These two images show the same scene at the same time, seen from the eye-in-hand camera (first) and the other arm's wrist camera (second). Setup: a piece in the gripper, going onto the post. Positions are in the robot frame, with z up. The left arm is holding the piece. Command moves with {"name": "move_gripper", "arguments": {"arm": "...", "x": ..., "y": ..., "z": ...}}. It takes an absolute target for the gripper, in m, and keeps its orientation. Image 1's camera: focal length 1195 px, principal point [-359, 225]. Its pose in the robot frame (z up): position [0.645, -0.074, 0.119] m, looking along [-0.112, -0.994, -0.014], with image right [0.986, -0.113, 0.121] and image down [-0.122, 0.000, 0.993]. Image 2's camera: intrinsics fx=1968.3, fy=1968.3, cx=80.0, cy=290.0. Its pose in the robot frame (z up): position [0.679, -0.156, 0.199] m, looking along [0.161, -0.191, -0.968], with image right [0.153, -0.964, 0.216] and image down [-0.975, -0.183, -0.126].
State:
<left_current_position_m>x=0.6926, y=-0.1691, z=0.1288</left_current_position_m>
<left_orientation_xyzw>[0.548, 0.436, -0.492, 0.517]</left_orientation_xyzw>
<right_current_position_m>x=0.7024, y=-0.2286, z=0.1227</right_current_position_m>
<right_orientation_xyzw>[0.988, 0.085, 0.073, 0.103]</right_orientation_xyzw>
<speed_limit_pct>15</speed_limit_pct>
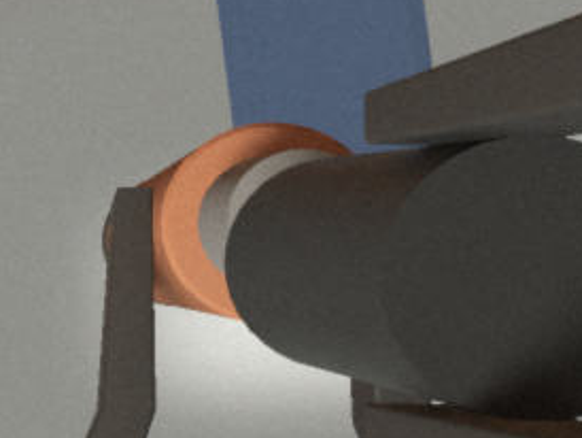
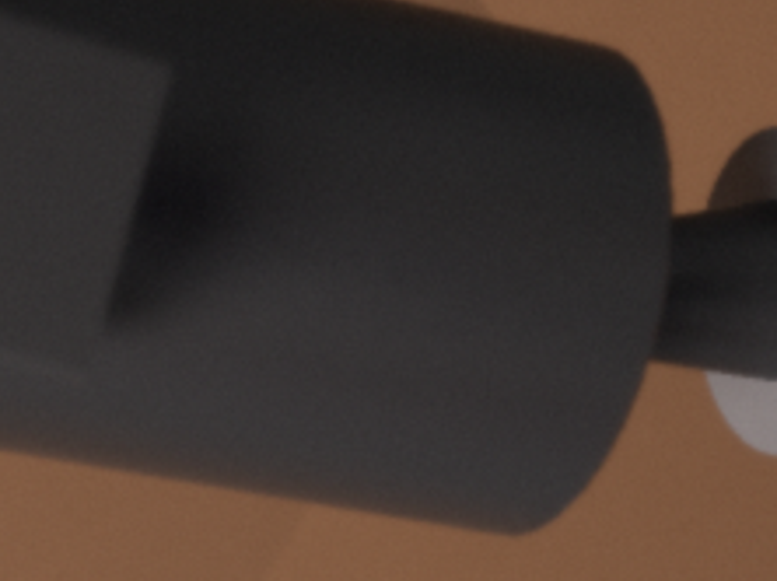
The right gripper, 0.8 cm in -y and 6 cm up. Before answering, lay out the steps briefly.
Now at x=0.7024, y=-0.2286, z=0.1227
Move by x=0.0000, y=-0.0080, z=0.0600
x: 0.7024 + 0.0000 = 0.7024
y: -0.2286 - 0.0080 = -0.2366
z: 0.1227 + 0.0600 = 0.1827
So: {"name": "move_gripper", "arguments": {"arm": "right", "x": 0.7024, "y": -0.2366, "z": 0.1827}}
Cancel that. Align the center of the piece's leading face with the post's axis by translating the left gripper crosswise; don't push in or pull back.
{"name": "move_gripper", "arguments": {"arm": "left", "x": 0.6932, "y": -0.1693, "z": 0.1242}}
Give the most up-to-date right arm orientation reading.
[0.988, 0.085, 0.073, 0.103]
